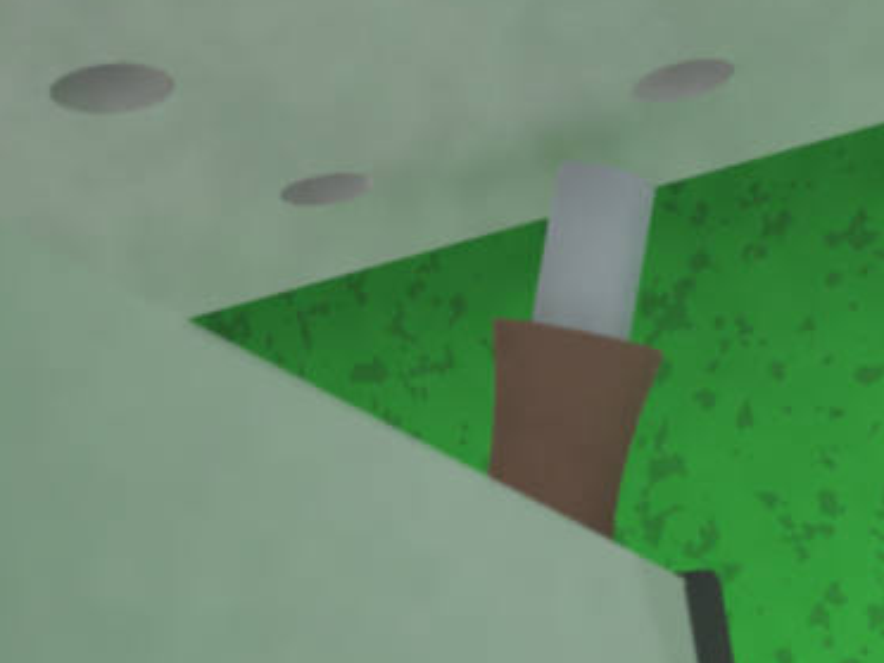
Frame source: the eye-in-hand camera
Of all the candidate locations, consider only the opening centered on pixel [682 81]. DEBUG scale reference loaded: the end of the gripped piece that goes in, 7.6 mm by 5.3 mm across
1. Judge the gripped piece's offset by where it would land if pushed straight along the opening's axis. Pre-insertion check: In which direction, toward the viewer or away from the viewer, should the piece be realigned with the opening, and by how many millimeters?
Toward the viewer, 4 mm

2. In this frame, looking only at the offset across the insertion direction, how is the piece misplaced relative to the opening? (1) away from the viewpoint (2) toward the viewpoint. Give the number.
1

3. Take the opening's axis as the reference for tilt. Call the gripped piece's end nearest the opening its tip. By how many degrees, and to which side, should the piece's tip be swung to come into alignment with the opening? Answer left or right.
20 degrees, left

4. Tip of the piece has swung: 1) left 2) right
2

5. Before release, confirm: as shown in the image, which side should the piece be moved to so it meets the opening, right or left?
Right

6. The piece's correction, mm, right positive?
7 mm

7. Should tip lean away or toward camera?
away
